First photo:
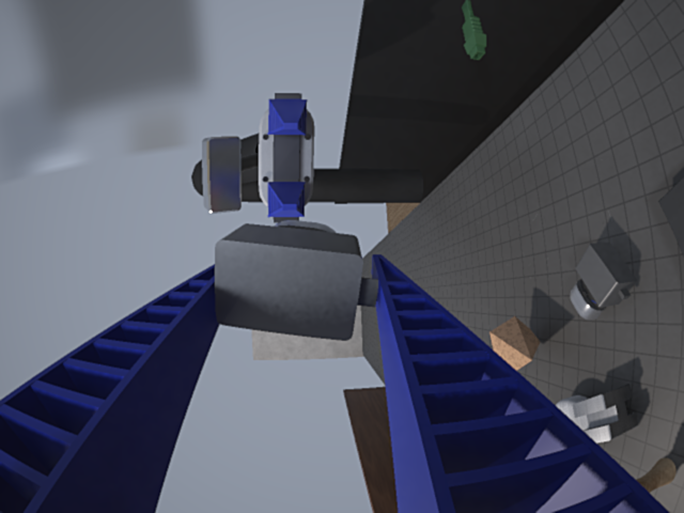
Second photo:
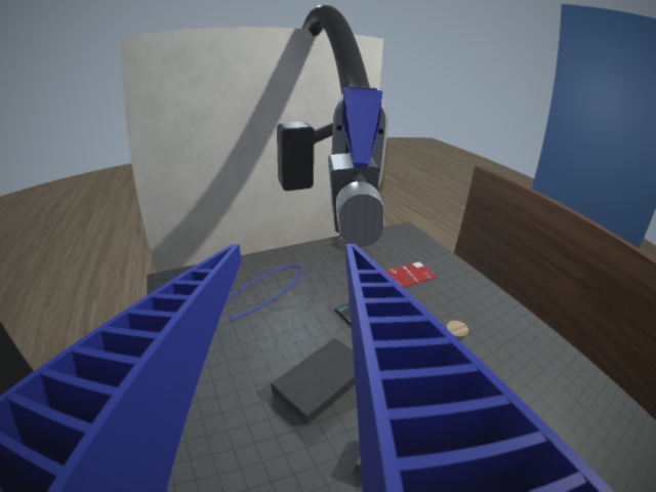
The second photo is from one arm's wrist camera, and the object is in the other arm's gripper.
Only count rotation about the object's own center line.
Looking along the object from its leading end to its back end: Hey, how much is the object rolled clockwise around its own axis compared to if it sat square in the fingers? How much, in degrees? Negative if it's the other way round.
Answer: -7
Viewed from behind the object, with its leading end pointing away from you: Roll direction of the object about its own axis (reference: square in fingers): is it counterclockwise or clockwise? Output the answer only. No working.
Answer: Clockwise
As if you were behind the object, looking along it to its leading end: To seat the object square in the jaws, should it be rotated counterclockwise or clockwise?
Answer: Counterclockwise
